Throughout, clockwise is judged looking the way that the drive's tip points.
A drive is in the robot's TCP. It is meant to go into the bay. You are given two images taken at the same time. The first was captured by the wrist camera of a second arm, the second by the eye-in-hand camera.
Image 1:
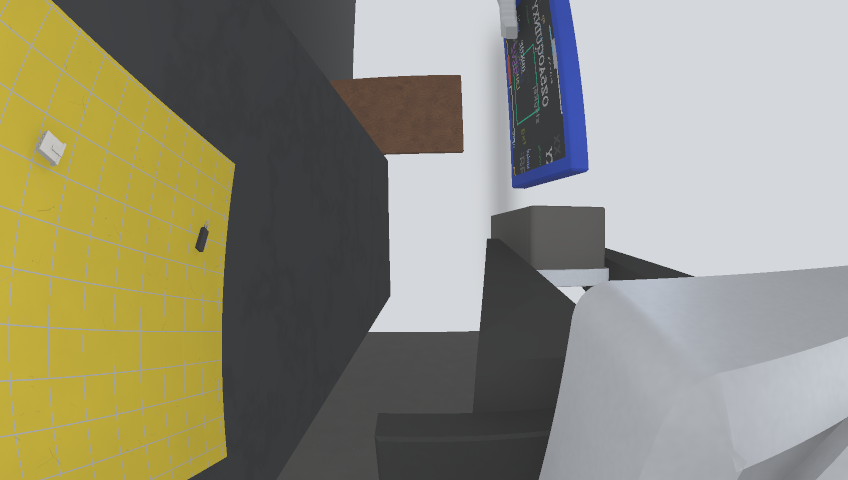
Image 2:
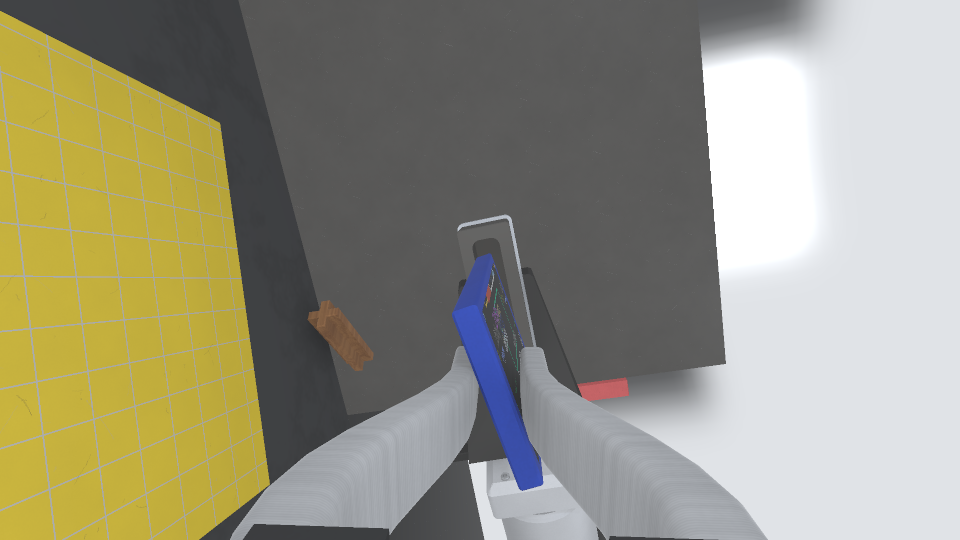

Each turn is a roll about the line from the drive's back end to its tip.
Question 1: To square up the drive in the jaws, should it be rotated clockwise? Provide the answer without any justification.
Yes
